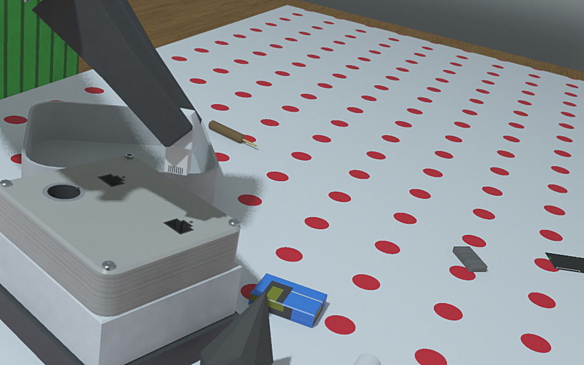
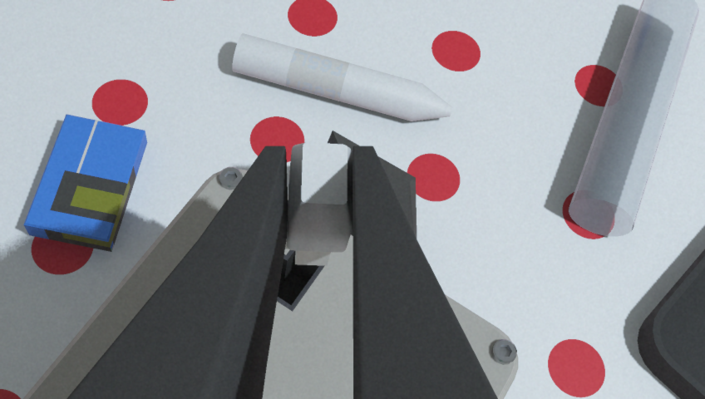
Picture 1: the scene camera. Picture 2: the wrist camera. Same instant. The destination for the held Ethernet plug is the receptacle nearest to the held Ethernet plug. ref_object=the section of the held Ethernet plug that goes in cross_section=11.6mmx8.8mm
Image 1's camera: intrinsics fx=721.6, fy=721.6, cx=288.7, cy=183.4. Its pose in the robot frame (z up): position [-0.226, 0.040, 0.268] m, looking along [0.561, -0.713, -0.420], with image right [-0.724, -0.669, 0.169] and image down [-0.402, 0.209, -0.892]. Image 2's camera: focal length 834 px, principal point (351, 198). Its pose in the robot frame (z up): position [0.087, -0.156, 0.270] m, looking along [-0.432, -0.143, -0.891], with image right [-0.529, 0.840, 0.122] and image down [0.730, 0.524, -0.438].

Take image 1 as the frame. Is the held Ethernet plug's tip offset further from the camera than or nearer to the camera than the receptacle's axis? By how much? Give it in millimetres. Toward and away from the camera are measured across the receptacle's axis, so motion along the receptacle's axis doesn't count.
nearer, 1.1 mm
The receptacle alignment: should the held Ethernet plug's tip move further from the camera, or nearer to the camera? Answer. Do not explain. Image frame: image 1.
further
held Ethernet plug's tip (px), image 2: (311, 239)
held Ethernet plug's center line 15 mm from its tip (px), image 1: (179, 143)
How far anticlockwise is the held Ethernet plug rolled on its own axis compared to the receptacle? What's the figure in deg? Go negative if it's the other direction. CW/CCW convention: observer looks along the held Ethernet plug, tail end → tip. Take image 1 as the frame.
32
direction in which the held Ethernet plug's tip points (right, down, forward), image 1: [-0.13, 0.90, 0.41]
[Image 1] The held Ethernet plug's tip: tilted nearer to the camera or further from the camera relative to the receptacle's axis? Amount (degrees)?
nearer, 1 degree
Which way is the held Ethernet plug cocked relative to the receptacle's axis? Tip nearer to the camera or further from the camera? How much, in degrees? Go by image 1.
nearer, 1 degree
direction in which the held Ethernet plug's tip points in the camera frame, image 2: [-0.11, 0.40, 0.91]
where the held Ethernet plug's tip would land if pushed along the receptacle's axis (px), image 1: (171, 226)
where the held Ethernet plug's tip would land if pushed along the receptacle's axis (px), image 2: (301, 291)
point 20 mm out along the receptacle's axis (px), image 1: (182, 192)
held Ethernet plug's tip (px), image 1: (177, 171)
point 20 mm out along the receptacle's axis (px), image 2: (298, 245)
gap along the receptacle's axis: 32.2 mm
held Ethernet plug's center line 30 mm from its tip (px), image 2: (323, 178)
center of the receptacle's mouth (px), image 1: (178, 226)
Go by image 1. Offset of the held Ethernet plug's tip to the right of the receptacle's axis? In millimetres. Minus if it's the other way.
-3.9
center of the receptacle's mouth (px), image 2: (293, 277)
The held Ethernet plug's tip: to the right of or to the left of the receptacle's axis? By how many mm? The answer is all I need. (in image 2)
right, 2.5 mm
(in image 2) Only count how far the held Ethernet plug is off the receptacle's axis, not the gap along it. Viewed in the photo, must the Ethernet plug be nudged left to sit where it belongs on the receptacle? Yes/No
Yes
